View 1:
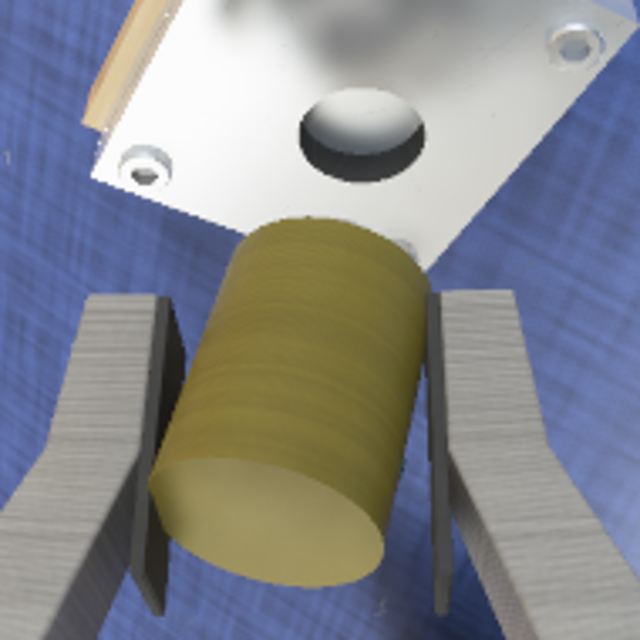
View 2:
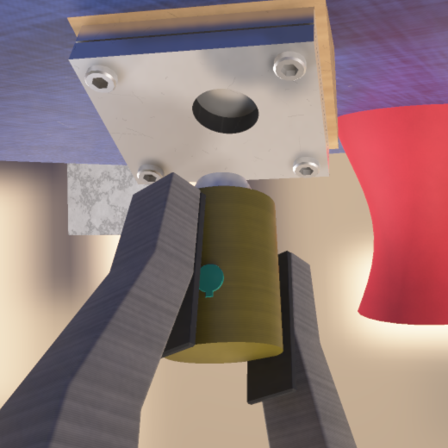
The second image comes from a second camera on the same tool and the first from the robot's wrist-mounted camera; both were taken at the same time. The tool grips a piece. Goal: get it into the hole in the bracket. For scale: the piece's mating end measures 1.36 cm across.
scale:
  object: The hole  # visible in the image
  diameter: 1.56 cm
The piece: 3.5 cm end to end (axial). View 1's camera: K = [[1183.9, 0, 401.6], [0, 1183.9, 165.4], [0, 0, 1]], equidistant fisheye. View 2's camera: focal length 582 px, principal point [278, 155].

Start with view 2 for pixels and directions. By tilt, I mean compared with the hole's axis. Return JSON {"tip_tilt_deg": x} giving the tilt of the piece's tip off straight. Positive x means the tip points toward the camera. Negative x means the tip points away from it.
{"tip_tilt_deg": 9}

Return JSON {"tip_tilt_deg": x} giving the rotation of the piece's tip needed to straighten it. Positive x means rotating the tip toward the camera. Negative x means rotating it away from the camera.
{"tip_tilt_deg": -9}

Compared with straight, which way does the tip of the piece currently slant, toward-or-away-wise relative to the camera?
Toward the camera

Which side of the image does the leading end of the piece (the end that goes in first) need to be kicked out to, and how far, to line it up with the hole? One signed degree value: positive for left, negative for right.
-7°

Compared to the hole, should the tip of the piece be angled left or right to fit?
Right.

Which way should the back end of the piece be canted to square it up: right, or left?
It should be canted left.

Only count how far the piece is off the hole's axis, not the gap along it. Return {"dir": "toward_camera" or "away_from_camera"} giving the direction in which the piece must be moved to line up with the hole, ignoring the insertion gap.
{"dir": "toward_camera"}

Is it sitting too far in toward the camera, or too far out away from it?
Too far out away from it

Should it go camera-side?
Yes.

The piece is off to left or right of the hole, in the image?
Right

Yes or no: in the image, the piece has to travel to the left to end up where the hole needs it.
Yes

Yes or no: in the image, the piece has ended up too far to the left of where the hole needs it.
No
